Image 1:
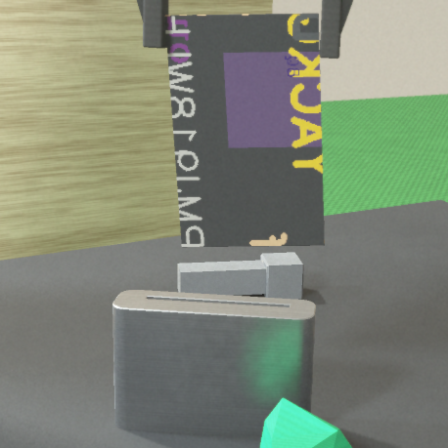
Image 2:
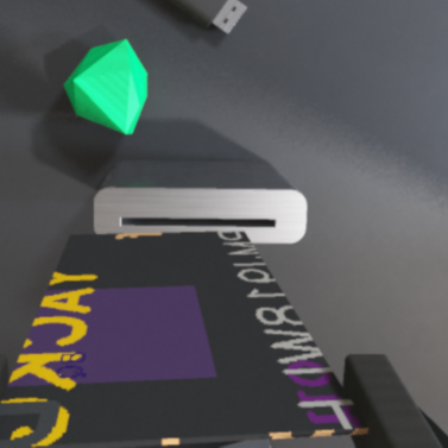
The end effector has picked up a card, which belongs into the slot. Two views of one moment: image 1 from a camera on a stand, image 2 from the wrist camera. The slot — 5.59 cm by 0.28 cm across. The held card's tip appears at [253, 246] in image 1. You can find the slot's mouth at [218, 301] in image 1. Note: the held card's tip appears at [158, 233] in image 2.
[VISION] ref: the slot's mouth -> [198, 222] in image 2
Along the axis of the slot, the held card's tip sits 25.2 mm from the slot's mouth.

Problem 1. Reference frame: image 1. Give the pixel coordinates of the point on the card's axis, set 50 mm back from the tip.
[246, 115]
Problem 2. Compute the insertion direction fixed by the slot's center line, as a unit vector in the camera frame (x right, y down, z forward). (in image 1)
[-0.06, 0.95, 0.31]
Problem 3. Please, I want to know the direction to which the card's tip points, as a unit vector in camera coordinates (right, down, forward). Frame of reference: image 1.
[0.01, 0.95, 0.31]
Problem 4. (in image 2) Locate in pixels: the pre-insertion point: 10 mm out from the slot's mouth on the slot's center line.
[199, 231]
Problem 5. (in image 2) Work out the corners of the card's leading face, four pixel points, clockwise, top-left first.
[74, 234], [239, 230], [239, 233], [74, 237]
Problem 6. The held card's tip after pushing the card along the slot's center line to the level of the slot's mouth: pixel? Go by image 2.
[160, 210]
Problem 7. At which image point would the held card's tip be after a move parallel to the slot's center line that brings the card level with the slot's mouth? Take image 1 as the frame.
[251, 307]
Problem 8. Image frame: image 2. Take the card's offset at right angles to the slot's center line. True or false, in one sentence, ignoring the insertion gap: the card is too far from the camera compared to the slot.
False, it is not too far from the camera.
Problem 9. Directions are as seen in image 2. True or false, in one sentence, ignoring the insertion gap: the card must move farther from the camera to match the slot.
True, it must move farther from the camera.
